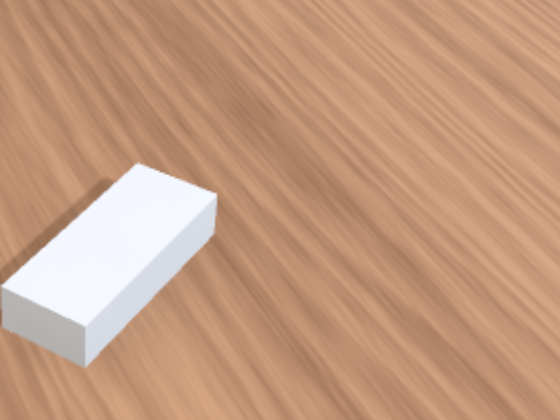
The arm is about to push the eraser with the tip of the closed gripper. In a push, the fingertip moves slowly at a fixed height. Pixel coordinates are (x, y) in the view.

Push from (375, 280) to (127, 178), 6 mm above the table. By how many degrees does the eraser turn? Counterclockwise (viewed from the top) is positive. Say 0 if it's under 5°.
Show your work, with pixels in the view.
In the view, it goes mostly left.
The center of mass is at (112, 258).
The push's line passes above the center of mass.
Pushing left, above the center of mass, turns it counterclockwise.
Answer: 47
